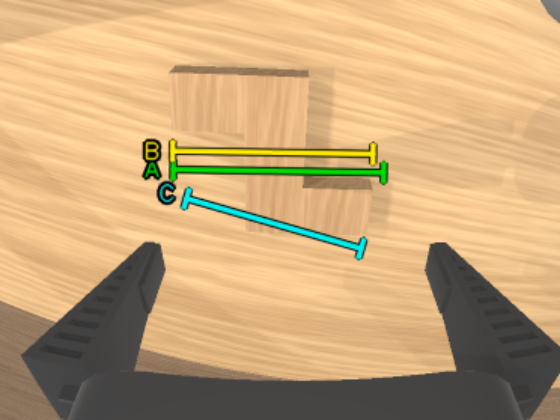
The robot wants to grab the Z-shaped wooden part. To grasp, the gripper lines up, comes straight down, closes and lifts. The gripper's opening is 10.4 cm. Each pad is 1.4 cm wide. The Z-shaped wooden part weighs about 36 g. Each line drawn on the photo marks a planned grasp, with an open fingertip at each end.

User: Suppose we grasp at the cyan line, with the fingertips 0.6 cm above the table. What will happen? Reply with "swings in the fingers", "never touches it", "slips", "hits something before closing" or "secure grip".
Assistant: slips
